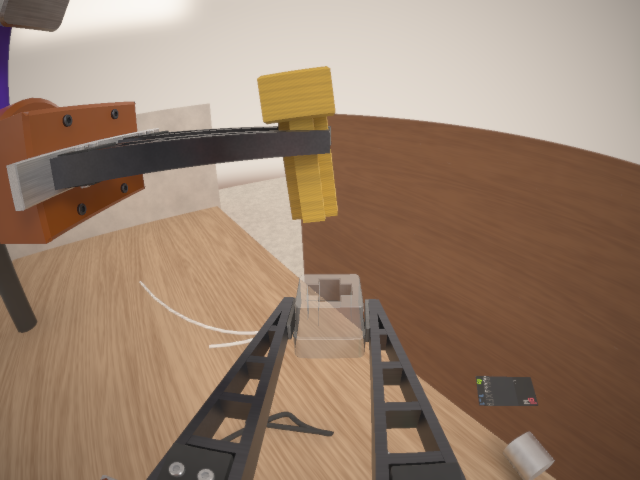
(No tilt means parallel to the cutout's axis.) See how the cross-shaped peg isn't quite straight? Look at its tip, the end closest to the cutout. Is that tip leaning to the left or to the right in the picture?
Right
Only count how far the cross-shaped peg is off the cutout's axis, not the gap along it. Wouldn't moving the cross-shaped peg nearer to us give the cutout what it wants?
Yes
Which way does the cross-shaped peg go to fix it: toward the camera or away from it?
Toward the camera, 9.0 mm.
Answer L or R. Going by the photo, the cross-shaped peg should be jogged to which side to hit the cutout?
R
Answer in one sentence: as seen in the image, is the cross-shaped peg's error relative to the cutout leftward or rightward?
Its error is leftward.
